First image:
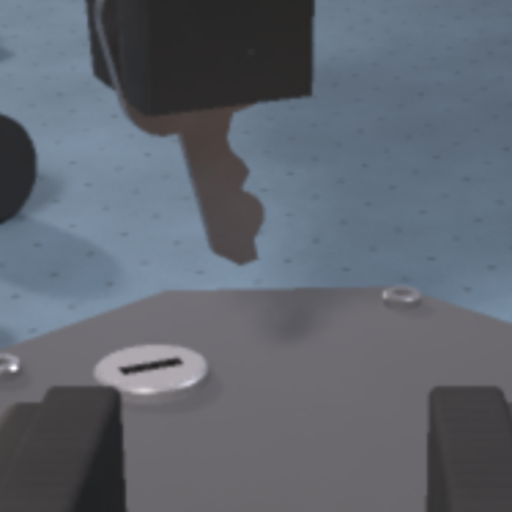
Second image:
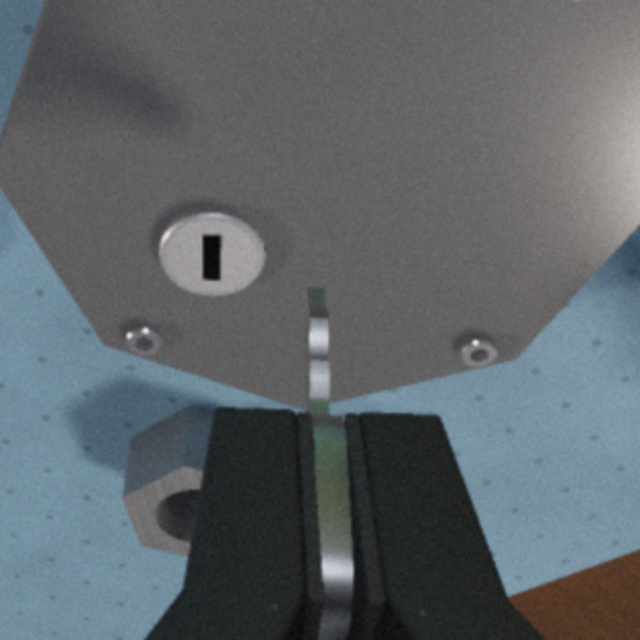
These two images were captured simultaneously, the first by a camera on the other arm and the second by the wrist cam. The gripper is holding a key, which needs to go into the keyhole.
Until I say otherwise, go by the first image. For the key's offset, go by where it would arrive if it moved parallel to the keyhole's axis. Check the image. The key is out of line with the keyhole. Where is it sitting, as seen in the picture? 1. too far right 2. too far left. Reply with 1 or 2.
1

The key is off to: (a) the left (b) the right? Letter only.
b

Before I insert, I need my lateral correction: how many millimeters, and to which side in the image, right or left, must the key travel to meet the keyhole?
14.5 mm, left

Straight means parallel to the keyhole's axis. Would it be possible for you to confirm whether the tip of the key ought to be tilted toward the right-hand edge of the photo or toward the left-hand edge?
It ought to be tilted toward the left-hand edge.

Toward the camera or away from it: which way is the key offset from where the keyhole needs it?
Toward

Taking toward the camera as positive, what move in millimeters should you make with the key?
-10.3 mm

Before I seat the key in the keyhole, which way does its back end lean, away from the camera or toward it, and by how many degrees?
Toward the camera, by 3 degrees.

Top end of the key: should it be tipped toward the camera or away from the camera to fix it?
away

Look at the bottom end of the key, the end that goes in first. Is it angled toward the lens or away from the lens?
away
